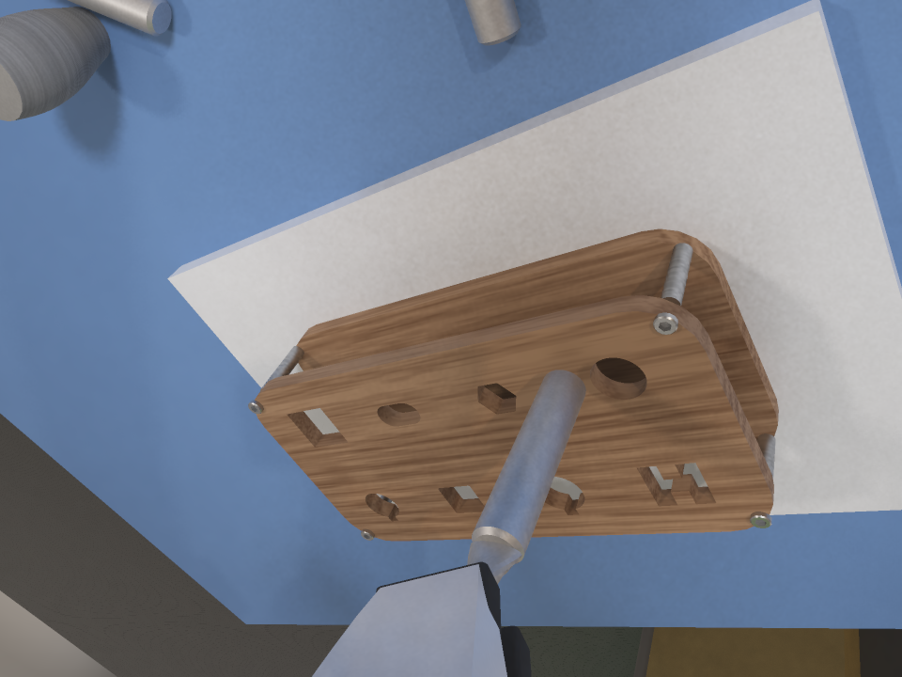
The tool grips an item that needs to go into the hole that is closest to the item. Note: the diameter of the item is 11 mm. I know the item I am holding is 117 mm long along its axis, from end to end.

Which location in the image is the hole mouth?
[618, 379]
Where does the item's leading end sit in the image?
[565, 384]
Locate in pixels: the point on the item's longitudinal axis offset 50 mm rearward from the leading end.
[499, 540]
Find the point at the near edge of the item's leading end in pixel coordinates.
[569, 371]
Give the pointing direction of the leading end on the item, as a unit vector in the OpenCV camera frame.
[0.38, -0.57, 0.73]
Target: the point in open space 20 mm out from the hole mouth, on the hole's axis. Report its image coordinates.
[601, 437]
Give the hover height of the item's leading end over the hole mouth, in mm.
7.7 mm
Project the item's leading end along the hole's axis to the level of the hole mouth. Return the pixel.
[572, 364]
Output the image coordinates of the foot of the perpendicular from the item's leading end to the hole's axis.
[612, 400]
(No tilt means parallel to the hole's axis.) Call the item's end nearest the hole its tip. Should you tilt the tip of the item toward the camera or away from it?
toward
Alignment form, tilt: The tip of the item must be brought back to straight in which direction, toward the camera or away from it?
The tip must be brought back 4.6° toward the camera.
